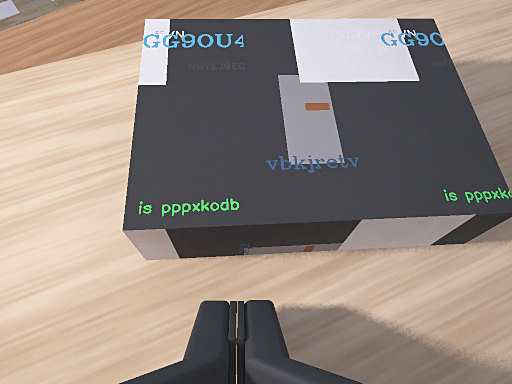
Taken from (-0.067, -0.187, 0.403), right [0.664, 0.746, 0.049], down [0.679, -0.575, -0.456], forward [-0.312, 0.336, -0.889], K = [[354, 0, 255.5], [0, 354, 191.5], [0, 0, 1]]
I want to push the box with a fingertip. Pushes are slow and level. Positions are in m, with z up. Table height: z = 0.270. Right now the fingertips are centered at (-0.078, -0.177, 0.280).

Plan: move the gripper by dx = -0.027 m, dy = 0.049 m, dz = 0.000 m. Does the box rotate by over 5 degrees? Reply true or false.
false

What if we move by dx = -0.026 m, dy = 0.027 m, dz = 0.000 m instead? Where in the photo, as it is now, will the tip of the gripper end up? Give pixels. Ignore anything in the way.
(247, 218)
